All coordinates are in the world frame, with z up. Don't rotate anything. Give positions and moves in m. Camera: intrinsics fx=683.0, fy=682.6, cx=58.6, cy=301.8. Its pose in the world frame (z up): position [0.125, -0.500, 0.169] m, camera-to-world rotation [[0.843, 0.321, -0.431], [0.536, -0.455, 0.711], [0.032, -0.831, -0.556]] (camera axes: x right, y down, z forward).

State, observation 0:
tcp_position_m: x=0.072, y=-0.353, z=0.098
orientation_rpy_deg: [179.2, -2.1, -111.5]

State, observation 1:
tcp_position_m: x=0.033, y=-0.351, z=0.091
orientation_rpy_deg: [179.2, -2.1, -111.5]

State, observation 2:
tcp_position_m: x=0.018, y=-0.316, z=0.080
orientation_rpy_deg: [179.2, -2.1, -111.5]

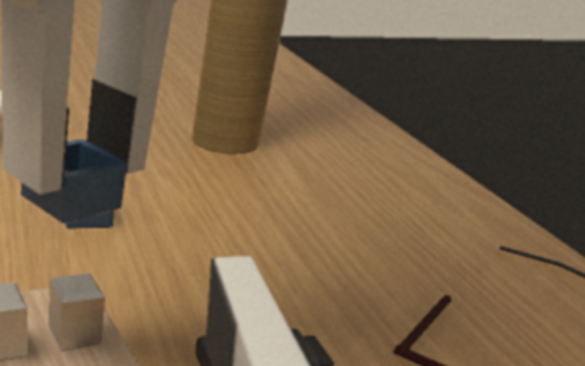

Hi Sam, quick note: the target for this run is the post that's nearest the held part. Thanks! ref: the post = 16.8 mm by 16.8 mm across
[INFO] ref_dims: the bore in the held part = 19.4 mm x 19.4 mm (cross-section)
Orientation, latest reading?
[179.2, -2.1, -111.5]
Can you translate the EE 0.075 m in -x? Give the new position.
x=-0.057, y=-0.316, z=0.080
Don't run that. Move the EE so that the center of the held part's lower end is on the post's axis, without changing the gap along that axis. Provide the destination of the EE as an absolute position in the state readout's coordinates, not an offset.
x=0.019, y=-0.309, z=0.080
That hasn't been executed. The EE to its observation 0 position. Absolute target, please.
x=0.072, y=-0.353, z=0.098
